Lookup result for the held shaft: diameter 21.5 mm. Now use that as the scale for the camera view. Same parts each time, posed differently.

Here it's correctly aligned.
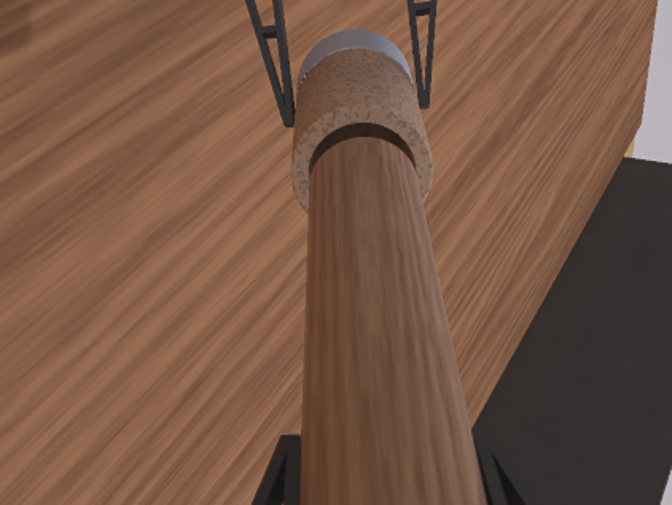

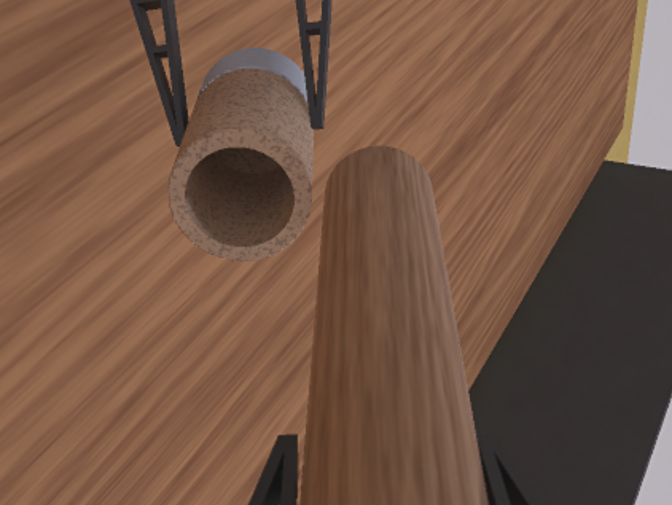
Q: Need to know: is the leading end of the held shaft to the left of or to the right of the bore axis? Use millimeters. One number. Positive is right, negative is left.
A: 27.7

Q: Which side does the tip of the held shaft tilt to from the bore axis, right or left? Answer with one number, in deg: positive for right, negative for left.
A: 1.9

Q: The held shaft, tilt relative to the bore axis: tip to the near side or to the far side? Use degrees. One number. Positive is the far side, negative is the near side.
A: 1.3
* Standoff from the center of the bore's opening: 1.5 mm

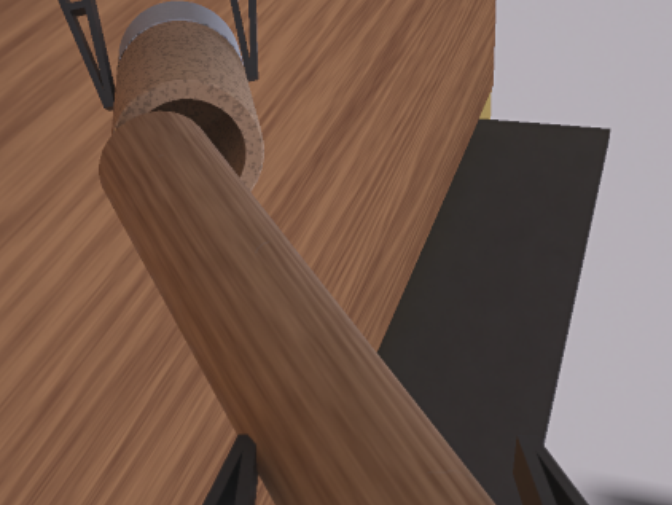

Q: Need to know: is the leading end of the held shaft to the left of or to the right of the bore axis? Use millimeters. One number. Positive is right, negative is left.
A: -6.1

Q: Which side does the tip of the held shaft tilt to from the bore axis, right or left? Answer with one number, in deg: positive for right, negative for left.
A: -16.6

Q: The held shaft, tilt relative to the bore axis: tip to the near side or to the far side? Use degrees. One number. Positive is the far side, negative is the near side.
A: -4.6
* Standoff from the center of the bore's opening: 4.3 mm

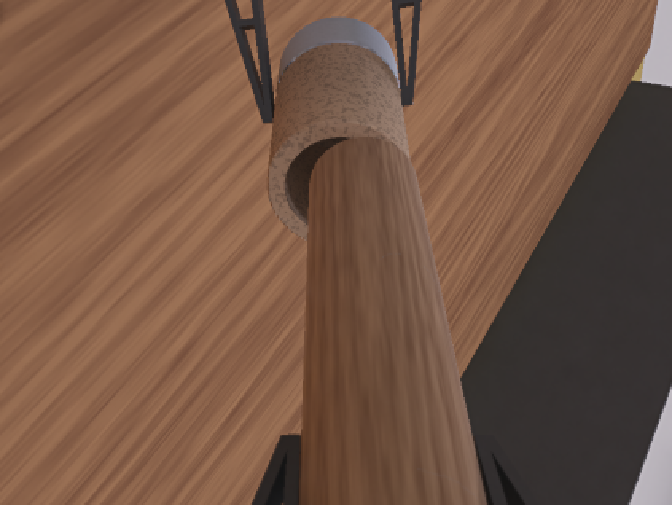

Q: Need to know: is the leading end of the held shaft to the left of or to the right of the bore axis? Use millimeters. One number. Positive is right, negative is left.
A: 4.7

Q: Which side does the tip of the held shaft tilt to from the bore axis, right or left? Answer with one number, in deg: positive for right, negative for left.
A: -0.6

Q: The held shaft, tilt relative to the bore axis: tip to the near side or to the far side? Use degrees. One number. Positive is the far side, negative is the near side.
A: 5.6
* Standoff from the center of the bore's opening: 1.2 mm

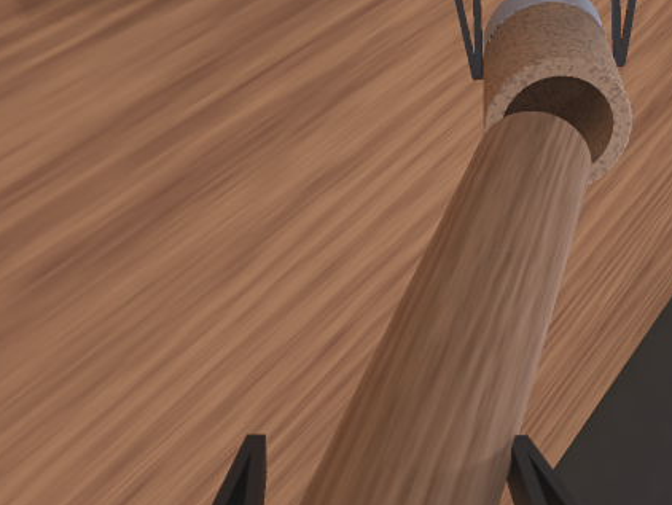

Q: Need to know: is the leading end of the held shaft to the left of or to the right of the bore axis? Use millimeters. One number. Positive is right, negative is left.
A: -5.4

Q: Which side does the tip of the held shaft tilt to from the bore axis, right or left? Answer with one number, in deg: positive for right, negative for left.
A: 12.4

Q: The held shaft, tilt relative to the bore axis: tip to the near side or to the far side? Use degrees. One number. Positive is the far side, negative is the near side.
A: -0.1
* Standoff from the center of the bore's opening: 16.5 mm

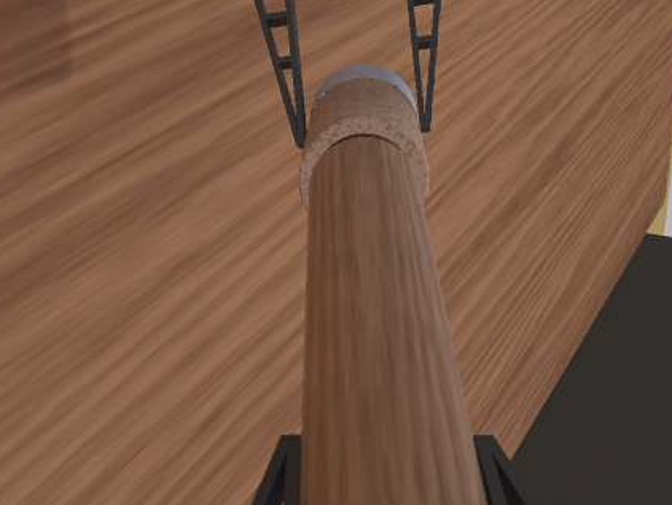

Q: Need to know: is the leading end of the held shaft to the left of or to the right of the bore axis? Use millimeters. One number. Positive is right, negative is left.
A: -0.1

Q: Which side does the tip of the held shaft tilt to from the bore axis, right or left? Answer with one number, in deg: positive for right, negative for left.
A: -2.1

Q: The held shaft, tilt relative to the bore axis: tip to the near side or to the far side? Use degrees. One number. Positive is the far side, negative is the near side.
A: -5.3
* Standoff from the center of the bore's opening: 22.7 mm

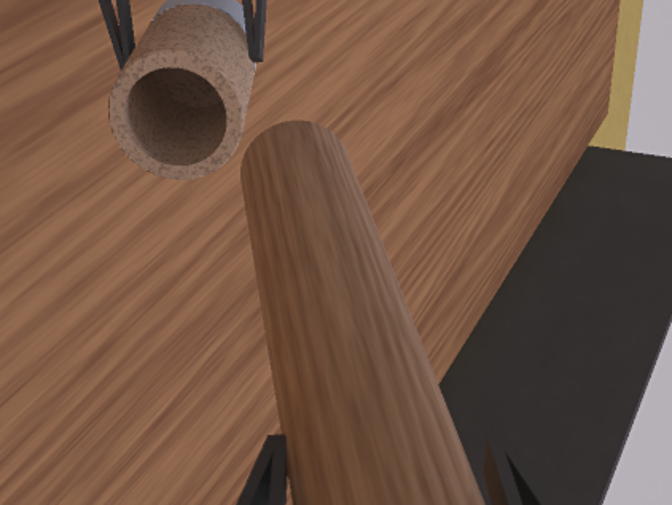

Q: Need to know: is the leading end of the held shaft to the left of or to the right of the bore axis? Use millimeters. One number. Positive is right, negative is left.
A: 26.1

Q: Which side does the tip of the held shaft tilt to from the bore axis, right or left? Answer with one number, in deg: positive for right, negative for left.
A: -8.9

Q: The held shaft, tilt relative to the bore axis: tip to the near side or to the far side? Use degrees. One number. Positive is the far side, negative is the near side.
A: -0.5
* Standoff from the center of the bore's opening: 22.7 mm

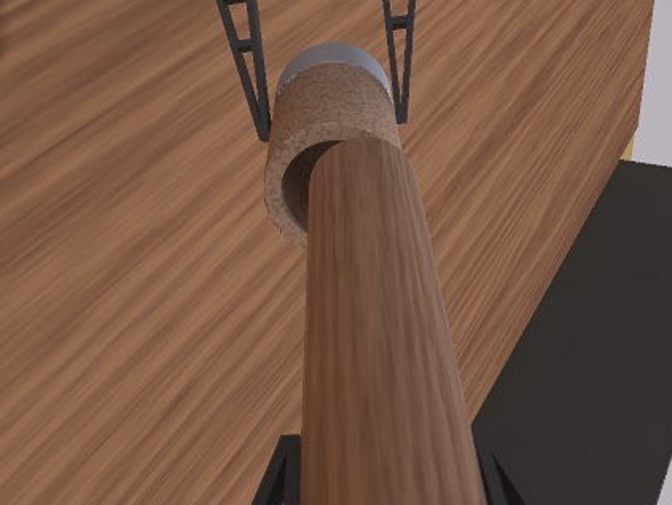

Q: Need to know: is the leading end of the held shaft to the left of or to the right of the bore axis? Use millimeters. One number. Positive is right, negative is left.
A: 5.6

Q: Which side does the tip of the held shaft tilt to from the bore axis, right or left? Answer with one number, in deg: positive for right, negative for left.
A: 0.0

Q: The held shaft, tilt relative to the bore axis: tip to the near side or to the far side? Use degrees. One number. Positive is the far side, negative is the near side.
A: 0.0
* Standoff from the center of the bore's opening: 2.3 mm
